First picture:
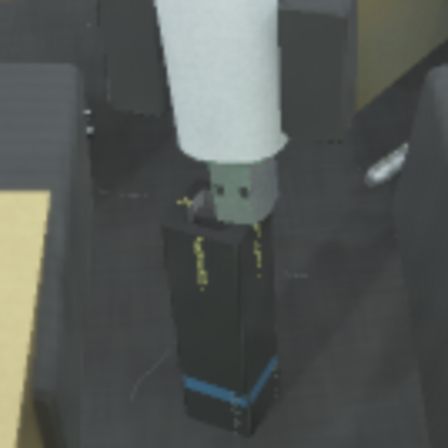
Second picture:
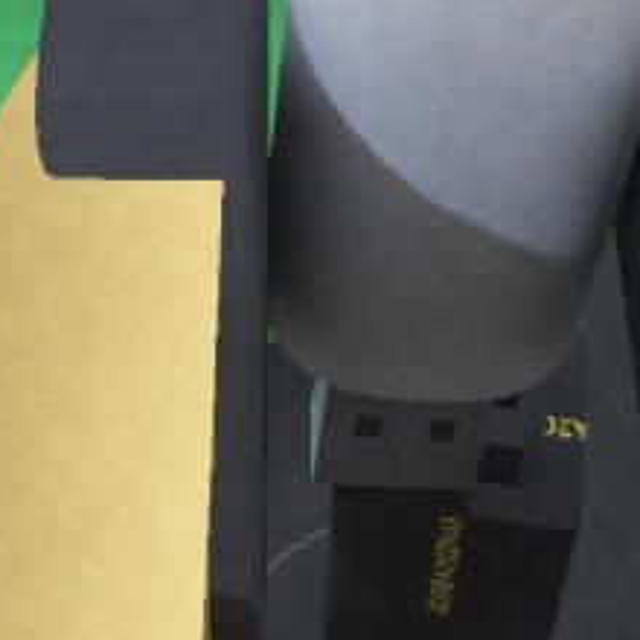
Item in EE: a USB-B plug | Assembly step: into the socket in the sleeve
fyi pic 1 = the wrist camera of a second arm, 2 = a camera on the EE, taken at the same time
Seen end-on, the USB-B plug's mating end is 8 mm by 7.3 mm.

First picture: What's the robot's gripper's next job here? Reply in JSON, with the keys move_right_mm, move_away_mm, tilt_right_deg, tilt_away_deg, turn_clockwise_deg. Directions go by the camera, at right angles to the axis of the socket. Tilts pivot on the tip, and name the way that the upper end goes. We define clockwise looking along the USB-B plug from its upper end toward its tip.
{"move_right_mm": -4.0, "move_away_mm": 0.5, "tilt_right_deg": 3, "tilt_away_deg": -1, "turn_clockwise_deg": 8}
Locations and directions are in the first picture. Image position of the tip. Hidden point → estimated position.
(244, 208)
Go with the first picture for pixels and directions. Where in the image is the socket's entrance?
(216, 210)
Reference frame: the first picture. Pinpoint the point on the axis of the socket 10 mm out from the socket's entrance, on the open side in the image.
(211, 153)
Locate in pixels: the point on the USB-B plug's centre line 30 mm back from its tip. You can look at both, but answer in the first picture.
(219, 19)
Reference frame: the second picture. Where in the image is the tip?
(389, 424)
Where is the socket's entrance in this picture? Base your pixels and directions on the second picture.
(464, 413)
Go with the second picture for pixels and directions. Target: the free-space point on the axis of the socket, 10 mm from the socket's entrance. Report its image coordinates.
(481, 299)
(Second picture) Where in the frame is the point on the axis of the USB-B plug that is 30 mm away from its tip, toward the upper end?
(471, 29)
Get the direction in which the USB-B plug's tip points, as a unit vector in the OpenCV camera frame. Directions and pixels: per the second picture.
[-0.08, 0.69, 0.72]
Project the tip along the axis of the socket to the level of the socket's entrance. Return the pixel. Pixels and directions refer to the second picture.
(388, 428)
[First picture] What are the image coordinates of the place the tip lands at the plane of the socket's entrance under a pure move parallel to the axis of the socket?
(244, 210)
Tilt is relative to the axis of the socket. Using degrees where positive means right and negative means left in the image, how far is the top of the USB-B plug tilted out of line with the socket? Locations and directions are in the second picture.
3°
